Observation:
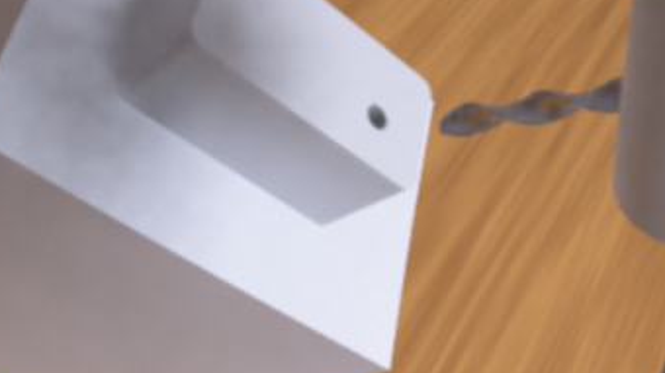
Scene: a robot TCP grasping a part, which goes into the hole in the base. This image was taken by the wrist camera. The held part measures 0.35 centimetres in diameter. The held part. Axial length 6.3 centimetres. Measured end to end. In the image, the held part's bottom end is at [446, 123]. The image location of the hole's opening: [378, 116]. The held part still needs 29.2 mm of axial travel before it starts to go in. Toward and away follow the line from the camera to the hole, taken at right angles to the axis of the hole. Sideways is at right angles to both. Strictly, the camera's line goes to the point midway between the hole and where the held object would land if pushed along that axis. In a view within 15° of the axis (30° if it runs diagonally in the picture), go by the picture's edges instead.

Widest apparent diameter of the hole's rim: 27 px
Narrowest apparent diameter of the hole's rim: 17 px
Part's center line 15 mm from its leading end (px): [570, 102]
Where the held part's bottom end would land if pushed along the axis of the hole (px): [272, 206]
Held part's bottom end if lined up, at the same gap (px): [541, 37]
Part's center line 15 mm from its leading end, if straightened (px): [559, 72]
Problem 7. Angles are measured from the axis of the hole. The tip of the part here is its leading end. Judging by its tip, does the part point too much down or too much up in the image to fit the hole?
up
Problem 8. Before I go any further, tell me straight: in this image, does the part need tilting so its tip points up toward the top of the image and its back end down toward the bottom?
No
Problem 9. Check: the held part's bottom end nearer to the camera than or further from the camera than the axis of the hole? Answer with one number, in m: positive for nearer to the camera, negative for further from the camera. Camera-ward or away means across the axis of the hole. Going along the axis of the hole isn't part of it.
+0.0261
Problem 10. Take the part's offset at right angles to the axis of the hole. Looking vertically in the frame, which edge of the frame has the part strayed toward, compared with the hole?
The bottom edge
